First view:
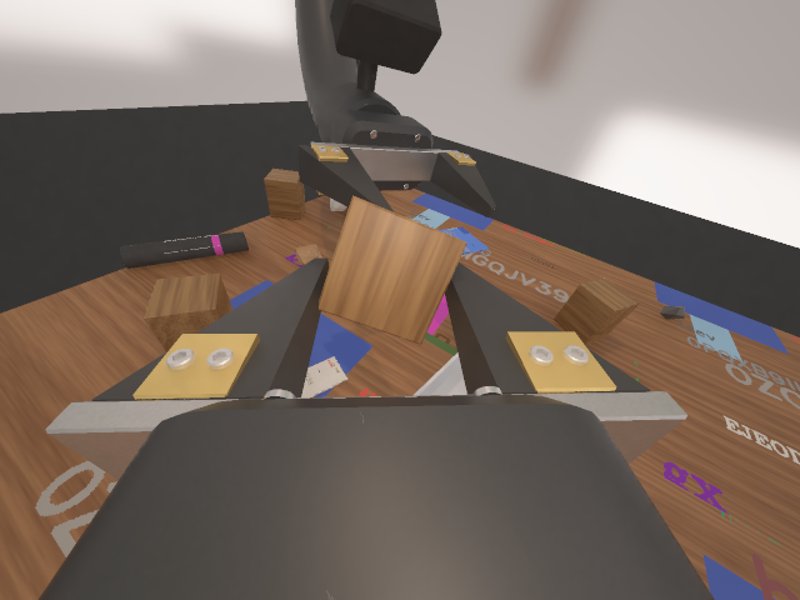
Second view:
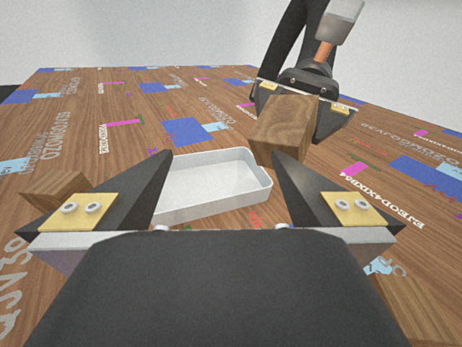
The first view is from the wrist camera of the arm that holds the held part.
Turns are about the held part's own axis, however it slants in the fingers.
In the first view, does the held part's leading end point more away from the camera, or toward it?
Away
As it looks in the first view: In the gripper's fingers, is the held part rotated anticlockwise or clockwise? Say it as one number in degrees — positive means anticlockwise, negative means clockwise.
-20.5
